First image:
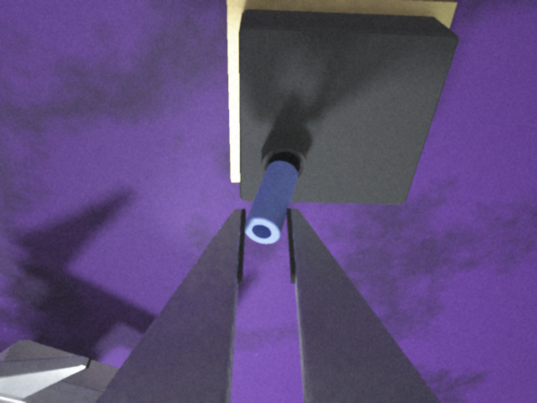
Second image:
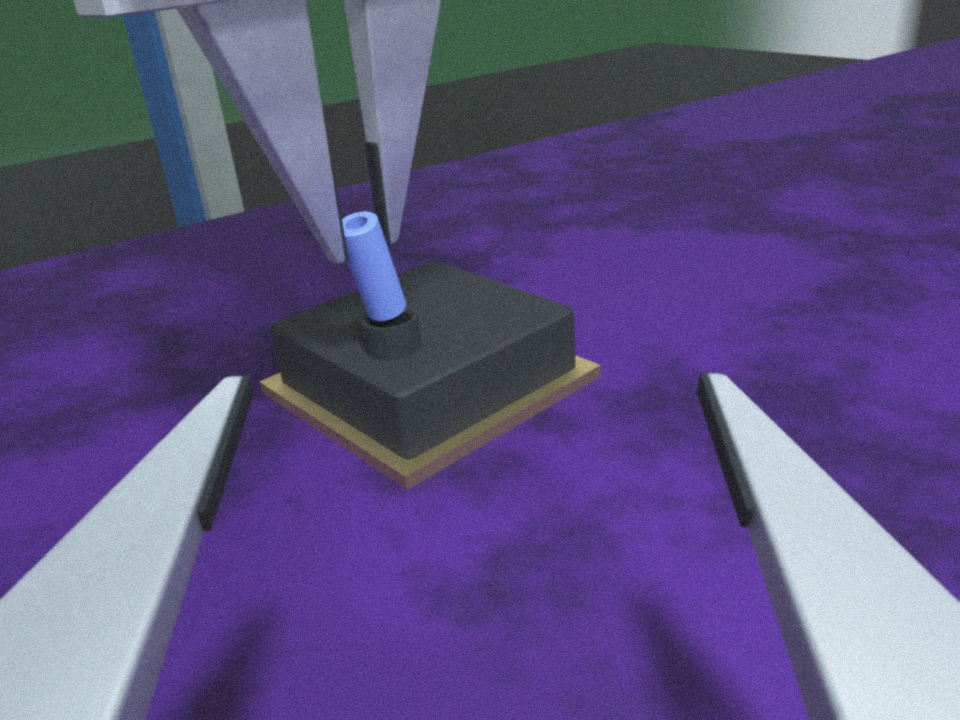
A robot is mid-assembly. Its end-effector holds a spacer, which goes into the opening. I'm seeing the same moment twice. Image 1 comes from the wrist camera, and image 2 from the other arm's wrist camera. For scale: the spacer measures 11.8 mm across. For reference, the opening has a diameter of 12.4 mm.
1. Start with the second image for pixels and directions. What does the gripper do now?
Tilt the spacer's tail end 9° right and 12° farther from the camera, pivoting on its tip. Move the spacer 1 mm farther from the camera. Then guide it straight in.
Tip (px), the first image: [282, 173]
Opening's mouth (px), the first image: [284, 167]
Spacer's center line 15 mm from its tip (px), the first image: [272, 200]
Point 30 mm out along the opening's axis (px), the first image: [287, 221]
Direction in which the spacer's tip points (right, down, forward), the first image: [0.24, -0.66, 0.71]
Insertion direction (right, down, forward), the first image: [-0.01, -0.63, 0.78]
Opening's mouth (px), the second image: [389, 316]
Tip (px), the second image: [386, 307]
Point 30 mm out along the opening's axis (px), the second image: [375, 219]
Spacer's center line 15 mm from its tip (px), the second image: [371, 266]
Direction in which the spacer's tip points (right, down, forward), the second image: [0.20, 0.73, 0.65]
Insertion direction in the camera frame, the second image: [0.08, 0.88, 0.47]
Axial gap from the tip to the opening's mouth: 3 mm
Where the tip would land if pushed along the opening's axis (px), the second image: [388, 318]
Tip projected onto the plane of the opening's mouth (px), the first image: [281, 168]
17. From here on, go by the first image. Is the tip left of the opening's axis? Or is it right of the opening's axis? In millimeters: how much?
1 mm left
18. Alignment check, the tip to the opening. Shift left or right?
Right
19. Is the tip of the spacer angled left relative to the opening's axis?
No
